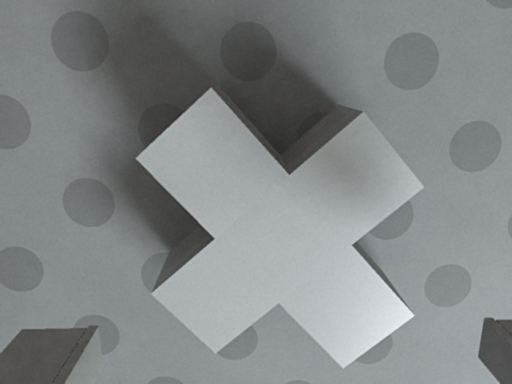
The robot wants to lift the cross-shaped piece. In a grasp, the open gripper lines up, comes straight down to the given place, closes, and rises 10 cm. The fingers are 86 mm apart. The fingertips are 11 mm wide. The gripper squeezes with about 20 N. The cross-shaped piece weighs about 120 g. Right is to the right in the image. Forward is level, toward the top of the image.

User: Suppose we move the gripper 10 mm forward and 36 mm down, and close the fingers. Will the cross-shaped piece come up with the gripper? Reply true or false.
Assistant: true
